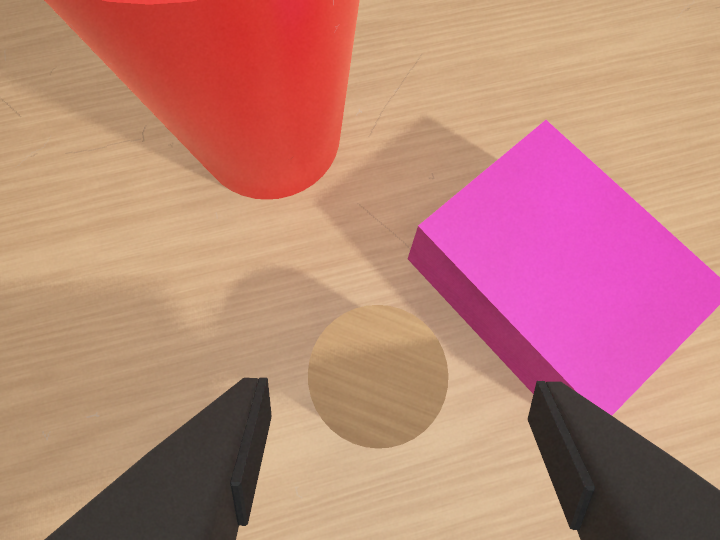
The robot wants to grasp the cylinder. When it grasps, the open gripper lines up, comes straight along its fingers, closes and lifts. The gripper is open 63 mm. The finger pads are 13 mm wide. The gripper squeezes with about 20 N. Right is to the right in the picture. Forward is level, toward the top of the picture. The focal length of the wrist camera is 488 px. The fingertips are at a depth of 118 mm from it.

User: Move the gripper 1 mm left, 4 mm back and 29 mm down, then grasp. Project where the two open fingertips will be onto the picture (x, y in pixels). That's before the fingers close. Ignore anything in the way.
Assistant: (283, 411) and (495, 414)

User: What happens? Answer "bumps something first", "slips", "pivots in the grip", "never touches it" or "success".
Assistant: success

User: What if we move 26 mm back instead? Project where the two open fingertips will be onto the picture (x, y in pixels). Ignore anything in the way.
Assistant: (264, 515) and (542, 518)

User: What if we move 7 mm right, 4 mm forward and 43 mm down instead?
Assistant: (314, 387) and (506, 389)

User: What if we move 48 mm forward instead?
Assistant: (279, 210) and (513, 212)
